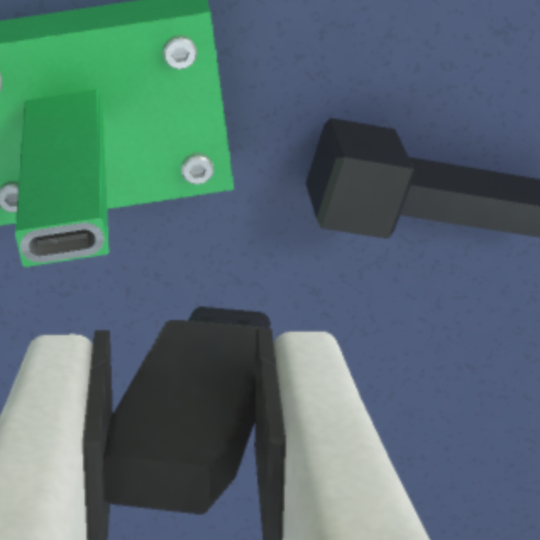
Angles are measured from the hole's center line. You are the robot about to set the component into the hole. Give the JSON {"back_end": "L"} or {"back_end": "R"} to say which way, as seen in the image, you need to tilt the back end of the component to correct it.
{"back_end": "R"}

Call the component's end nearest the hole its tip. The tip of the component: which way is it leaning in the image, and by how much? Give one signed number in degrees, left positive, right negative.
-16°

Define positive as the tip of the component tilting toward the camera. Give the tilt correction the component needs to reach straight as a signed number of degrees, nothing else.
14

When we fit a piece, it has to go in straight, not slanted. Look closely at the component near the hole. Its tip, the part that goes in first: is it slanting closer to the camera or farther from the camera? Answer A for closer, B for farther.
B

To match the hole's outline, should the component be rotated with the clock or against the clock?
against

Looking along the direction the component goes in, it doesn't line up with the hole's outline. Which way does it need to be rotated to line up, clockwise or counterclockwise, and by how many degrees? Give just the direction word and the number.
counterclockwise 7

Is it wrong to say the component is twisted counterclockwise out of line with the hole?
Yes

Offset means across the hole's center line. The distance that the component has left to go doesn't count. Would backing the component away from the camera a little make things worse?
No

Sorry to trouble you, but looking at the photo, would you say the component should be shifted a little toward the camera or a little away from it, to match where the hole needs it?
away

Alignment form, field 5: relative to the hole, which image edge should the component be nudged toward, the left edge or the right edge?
Left edge
